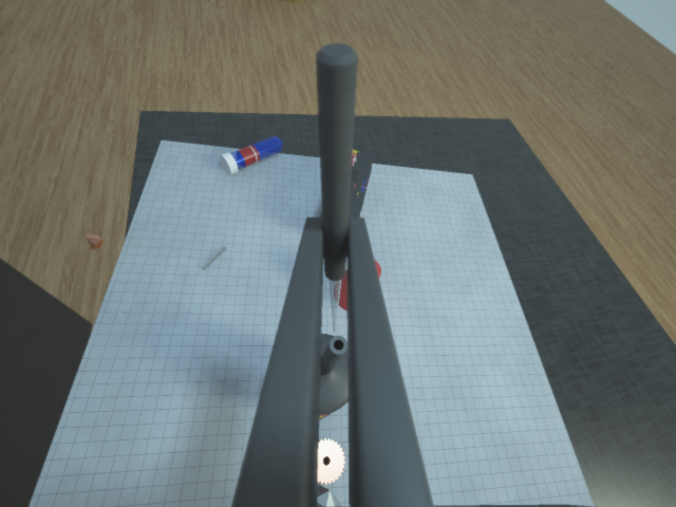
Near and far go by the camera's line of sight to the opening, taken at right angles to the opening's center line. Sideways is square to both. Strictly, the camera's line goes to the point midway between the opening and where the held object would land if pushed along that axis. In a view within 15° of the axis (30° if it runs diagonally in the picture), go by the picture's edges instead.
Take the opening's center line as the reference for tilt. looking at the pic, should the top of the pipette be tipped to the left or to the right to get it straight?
right

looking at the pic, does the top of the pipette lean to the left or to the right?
left

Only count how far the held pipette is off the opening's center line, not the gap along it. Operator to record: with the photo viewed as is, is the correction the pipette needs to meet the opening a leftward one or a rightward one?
Rightward

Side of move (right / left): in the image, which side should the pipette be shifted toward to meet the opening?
Right

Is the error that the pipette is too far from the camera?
Yes

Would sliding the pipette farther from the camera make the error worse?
Yes
